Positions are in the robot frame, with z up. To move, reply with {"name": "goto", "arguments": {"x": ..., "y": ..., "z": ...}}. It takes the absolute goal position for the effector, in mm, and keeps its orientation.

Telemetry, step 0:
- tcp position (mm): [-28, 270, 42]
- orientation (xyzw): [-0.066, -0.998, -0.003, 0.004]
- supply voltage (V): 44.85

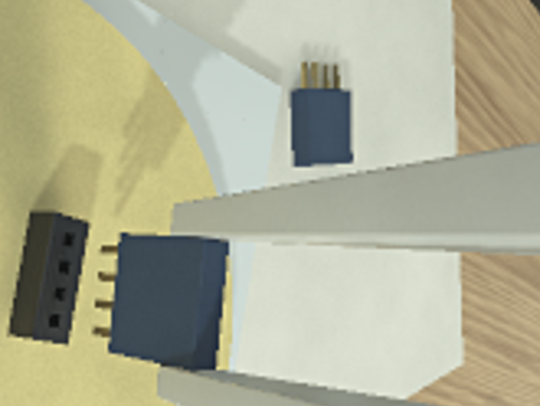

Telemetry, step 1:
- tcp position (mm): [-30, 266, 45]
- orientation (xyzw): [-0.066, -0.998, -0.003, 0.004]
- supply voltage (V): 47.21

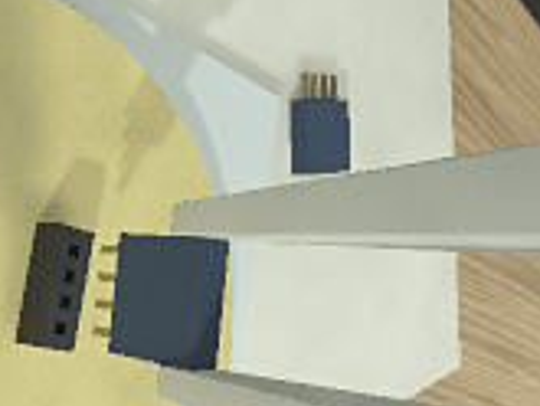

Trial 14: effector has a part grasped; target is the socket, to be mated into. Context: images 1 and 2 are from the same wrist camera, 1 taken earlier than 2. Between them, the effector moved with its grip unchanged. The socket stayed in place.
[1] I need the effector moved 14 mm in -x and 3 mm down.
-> {"name": "goto", "arguments": {"x": -44, "y": 266, "z": 42}}
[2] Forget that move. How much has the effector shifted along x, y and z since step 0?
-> [-2, -4, 3]
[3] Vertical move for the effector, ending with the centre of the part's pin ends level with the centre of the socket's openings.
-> {"name": "goto", "arguments": {"x": -30, "y": 266, "z": 37}}
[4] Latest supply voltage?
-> 47.21 V
